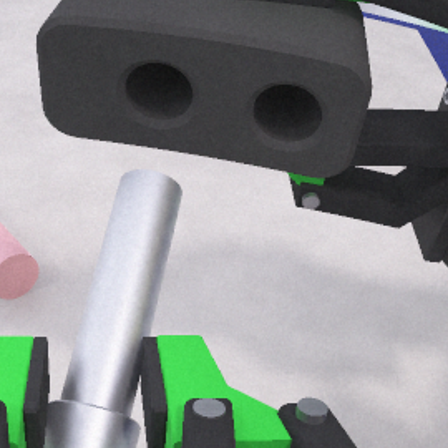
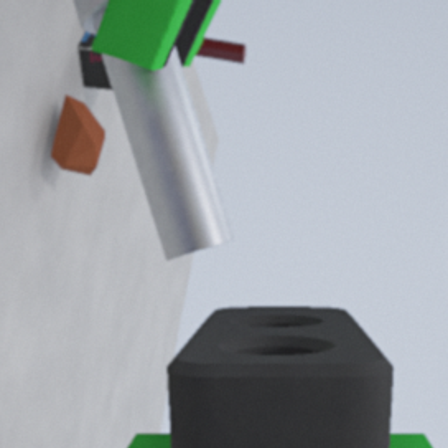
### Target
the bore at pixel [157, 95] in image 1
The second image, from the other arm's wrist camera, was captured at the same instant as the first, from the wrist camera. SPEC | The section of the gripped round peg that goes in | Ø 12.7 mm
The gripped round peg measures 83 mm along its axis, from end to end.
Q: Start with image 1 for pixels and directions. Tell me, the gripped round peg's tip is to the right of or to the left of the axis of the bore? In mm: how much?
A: 4.8 mm right
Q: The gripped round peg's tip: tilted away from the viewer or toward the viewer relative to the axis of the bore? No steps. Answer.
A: toward
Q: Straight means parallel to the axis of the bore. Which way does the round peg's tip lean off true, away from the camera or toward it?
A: Toward
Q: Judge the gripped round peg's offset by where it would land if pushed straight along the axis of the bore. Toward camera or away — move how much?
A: 12.8 mm toward the camera.
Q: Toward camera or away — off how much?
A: 12.8 mm away from the camera.
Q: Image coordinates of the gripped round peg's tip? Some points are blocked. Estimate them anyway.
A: [151, 188]
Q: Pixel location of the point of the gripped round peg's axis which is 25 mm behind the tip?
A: [122, 299]
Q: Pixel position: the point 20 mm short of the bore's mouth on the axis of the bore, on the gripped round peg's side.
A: [135, 153]
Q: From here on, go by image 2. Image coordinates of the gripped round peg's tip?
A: [200, 250]
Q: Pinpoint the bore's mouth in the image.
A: [277, 320]
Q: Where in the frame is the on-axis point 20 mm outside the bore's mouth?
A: [277, 211]
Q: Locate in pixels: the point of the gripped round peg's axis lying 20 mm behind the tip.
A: [168, 145]
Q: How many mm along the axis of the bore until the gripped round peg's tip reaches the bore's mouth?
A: 13.2 mm
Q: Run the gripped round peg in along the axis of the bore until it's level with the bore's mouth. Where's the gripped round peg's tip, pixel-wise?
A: [202, 322]
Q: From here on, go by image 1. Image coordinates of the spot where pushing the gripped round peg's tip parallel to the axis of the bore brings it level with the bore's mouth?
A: [163, 149]
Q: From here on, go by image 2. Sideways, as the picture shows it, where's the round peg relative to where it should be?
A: Too far left
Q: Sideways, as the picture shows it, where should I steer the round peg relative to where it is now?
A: Further right
